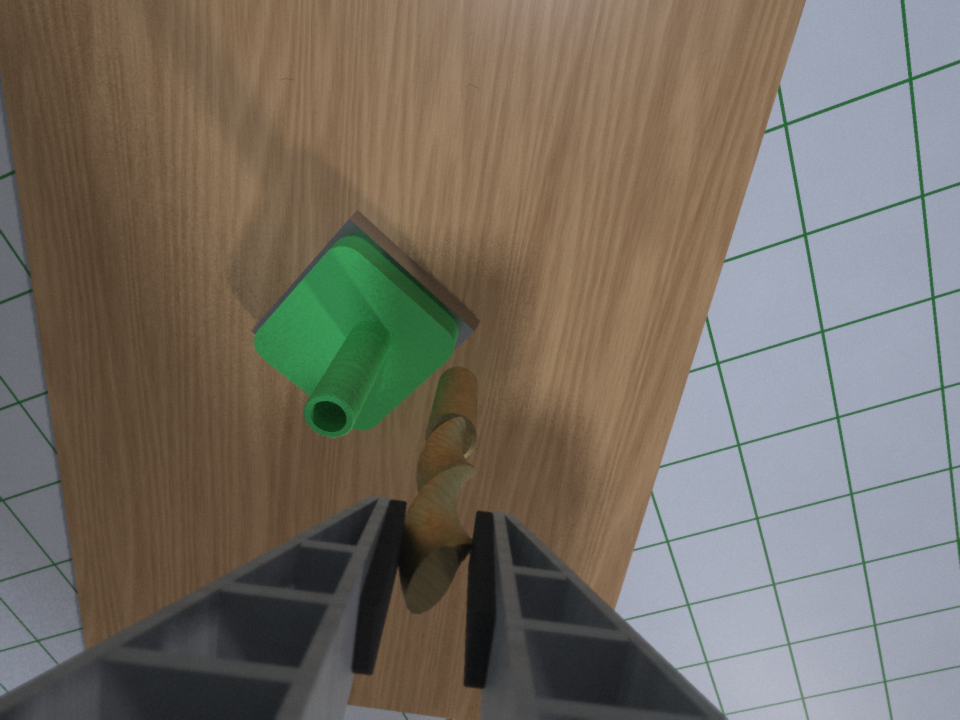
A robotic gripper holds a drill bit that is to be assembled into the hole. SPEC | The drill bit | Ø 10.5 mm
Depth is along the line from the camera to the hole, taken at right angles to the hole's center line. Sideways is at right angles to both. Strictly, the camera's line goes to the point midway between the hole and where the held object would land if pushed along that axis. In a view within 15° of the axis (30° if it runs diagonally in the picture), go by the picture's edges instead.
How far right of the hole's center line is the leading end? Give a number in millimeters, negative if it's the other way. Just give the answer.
29.5
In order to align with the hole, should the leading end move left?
yes
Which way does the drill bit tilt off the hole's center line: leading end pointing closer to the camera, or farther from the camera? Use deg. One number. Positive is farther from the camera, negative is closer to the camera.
16.7
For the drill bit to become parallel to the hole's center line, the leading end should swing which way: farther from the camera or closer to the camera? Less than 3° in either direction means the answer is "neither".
closer
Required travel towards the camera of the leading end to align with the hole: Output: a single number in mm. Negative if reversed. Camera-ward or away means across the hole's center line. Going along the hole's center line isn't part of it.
-31.5
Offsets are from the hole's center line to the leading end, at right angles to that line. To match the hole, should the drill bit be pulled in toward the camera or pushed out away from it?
Pushed out
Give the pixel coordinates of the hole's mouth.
[328, 416]
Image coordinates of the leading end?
[458, 385]
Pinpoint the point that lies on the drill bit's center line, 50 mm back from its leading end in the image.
[448, 453]
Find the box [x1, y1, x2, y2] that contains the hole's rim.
[310, 401, 346, 432]
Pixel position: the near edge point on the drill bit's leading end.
[464, 370]
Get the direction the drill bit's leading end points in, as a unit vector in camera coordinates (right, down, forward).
[0.00, -0.22, 0.98]
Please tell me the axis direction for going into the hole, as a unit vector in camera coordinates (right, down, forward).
[0.10, -0.47, 0.88]
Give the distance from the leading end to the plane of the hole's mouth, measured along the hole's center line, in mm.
8.0 mm
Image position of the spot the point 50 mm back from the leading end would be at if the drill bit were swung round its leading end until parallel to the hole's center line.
[425, 514]
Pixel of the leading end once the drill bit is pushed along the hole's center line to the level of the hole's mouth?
[462, 370]
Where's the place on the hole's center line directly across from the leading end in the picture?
[319, 432]
